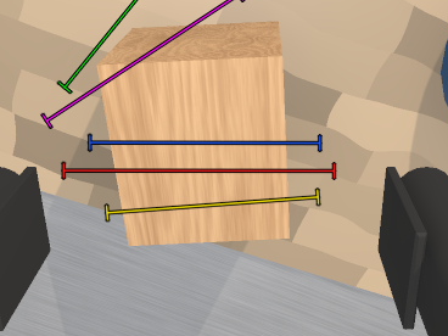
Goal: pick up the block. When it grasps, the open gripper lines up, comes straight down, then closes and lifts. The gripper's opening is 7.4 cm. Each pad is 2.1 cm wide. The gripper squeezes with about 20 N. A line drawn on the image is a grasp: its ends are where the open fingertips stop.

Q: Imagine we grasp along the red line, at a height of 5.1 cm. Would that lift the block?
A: No
